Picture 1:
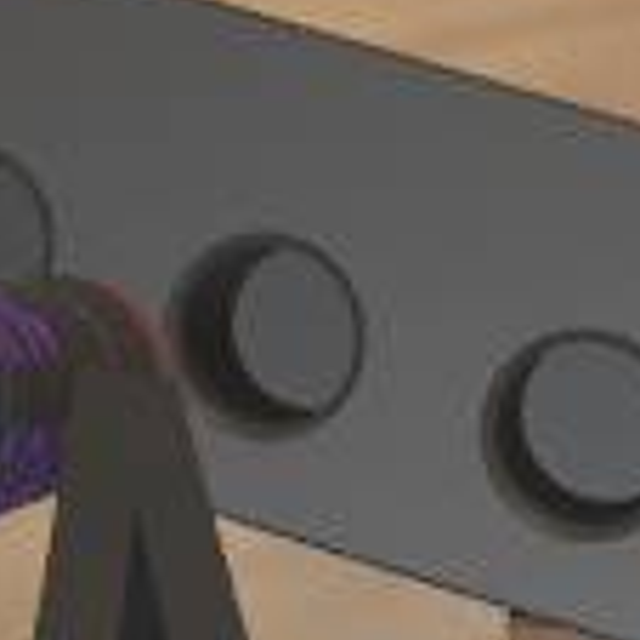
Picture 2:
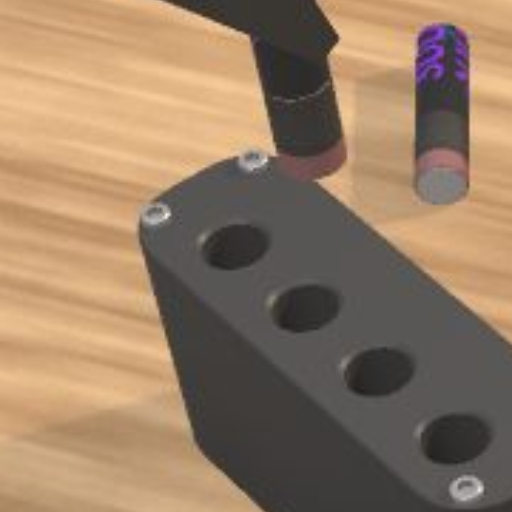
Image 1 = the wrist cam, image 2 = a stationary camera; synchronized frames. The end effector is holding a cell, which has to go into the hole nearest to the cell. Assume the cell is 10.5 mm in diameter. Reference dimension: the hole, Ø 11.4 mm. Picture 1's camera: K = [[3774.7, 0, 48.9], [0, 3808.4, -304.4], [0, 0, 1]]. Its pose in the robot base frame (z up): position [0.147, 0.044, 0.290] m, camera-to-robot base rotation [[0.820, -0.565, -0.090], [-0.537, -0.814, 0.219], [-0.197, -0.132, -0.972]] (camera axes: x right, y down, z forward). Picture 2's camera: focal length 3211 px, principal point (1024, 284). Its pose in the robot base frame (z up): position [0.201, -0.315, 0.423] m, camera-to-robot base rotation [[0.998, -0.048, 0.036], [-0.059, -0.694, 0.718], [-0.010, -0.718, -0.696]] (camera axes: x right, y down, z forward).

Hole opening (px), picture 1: (263, 336)
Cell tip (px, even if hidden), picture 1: (75, 376)
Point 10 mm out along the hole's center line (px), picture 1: (240, 341)
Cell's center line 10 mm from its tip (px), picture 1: (36, 385)
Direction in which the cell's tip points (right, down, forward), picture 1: [0.20, 0.13, 0.97]
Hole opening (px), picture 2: (377, 368)
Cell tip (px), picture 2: (313, 159)
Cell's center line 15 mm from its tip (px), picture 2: (297, 84)
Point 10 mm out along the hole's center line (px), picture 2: (368, 325)
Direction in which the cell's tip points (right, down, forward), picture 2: [0.01, 0.72, 0.70]
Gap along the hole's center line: 45 mm
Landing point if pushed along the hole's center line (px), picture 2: (358, 363)
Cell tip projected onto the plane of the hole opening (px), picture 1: (210, 346)

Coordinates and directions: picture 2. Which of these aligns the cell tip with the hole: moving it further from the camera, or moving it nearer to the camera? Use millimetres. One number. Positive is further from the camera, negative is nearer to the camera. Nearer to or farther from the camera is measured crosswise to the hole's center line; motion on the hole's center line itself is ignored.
-2

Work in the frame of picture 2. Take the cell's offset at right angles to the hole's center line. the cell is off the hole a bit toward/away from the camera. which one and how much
away, 2 mm

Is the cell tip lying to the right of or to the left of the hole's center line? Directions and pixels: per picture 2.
Left

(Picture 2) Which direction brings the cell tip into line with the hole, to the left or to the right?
Right
